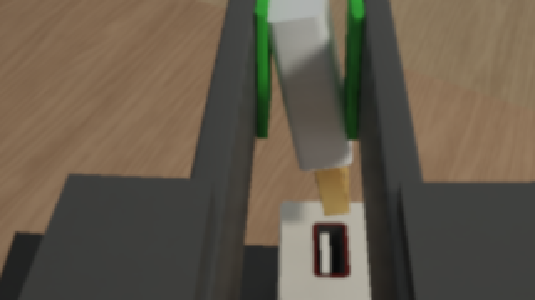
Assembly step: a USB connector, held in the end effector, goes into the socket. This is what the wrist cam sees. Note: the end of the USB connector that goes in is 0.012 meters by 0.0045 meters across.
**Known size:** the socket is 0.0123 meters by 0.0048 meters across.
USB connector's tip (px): (336, 193)
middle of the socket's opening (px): (330, 249)
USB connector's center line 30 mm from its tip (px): (306, 49)
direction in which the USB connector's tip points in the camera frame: [0.16, 0.86, 0.49]
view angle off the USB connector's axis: 49.8°
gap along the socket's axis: 7.2 mm
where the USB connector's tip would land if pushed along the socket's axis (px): (334, 223)
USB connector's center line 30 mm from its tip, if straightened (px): (346, 48)
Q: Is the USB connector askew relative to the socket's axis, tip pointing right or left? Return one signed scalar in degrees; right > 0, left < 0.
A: 12.1
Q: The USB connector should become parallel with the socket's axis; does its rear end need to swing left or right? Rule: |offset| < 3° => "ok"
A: right
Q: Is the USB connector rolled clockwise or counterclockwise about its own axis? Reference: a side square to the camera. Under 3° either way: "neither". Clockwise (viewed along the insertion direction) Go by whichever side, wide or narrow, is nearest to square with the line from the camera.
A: clockwise
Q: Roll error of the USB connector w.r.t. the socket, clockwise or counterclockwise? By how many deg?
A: clockwise, 0.6°
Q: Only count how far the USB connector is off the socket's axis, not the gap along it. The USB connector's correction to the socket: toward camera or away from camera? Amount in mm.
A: Toward camera, 6.8 mm.
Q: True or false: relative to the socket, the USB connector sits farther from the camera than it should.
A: True
